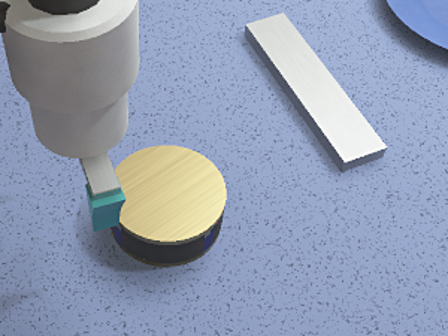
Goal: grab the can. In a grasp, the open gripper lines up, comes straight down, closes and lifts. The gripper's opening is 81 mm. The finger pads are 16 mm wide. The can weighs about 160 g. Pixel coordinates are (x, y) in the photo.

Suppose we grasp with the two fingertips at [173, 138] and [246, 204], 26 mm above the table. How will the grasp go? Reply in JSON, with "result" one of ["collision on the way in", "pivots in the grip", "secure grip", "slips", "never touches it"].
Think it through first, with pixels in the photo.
Way in: clear.
The fingers overlap it by 9 mm from their tips.
They meet a corner or a slope.
That's too steep for friction to hold.
Answer: {"result": "slips"}
